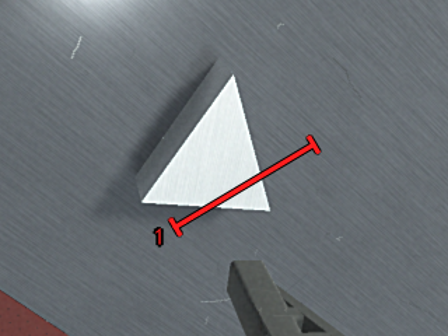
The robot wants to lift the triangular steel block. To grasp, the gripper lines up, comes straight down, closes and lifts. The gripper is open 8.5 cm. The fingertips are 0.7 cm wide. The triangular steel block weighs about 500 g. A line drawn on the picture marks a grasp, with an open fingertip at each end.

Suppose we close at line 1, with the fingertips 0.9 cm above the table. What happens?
It slips out of the fingers as they lift.
